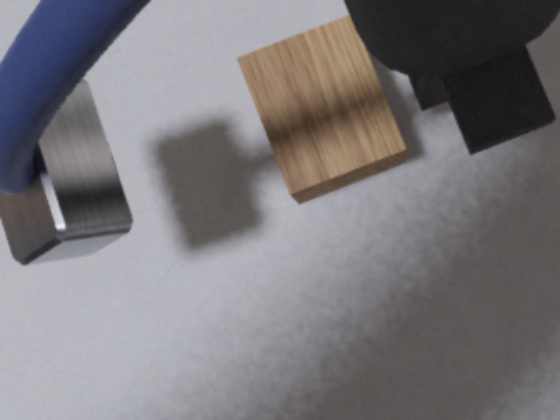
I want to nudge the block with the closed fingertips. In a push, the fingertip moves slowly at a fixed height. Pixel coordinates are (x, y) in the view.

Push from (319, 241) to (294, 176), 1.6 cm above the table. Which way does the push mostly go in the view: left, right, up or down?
up

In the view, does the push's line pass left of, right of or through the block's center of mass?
Left of it

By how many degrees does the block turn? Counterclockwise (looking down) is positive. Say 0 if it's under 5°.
-12
